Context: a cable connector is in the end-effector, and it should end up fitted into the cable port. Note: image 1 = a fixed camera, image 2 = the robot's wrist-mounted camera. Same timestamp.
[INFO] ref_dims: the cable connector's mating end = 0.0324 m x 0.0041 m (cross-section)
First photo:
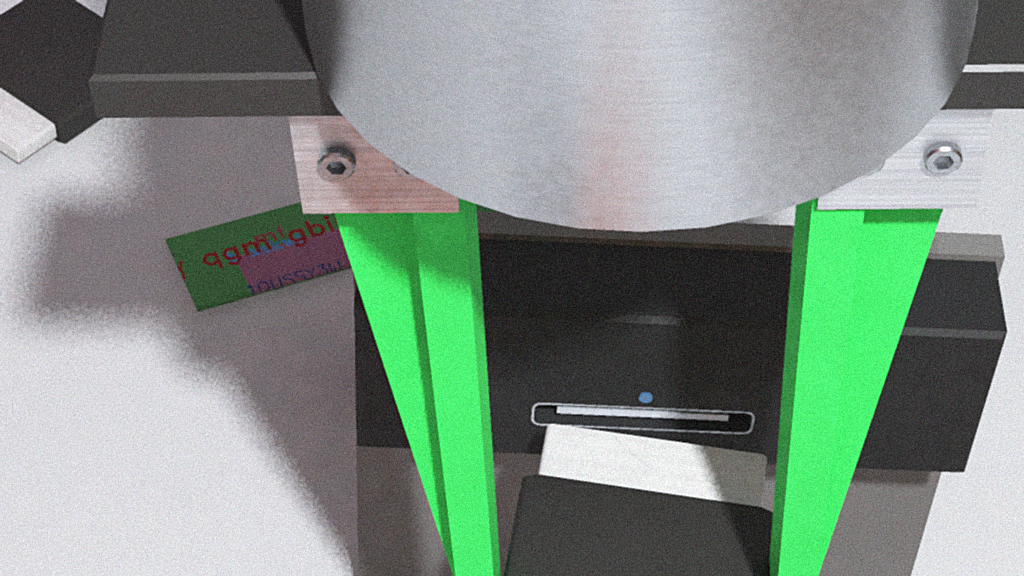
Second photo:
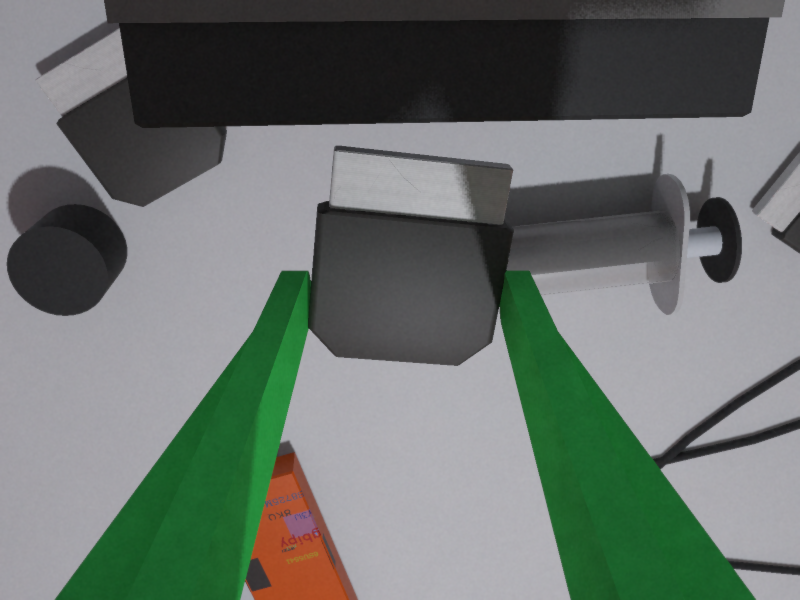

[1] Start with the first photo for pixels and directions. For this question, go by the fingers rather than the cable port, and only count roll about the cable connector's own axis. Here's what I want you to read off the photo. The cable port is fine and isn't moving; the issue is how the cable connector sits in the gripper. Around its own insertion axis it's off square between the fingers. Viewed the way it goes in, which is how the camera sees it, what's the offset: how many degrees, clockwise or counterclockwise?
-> 5 degrees clockwise
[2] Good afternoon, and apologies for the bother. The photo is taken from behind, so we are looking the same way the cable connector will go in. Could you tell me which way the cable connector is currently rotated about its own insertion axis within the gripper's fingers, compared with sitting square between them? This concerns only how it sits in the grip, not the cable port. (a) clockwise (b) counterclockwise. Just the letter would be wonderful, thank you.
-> a
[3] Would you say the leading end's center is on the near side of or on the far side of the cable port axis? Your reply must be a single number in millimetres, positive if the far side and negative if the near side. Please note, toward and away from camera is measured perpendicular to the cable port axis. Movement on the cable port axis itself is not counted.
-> -4.6
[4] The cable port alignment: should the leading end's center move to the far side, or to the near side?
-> Far side
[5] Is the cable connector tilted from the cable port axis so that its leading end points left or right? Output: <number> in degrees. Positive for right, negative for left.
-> 7
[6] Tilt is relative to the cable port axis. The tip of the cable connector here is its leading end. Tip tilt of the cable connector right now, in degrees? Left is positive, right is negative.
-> -7°
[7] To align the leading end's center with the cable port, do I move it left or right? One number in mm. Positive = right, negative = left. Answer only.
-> -1.8
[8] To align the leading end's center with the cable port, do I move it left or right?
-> Left
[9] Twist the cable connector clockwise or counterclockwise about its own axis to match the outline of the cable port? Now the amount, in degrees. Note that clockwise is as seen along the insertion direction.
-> 0°
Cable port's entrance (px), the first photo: (642, 418)
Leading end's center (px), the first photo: (655, 446)
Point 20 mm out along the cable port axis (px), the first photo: (645, 525)
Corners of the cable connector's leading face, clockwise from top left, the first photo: (547, 421), (767, 453), (764, 471), (545, 439)
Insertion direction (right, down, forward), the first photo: [0.02, -0.74, 0.68]
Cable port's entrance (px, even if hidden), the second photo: (414, 99)
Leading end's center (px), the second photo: (424, 156)
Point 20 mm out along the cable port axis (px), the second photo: (414, 207)
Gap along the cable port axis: 9.2 mm
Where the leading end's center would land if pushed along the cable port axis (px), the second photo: (424, 104)
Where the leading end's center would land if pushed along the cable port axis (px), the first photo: (654, 398)
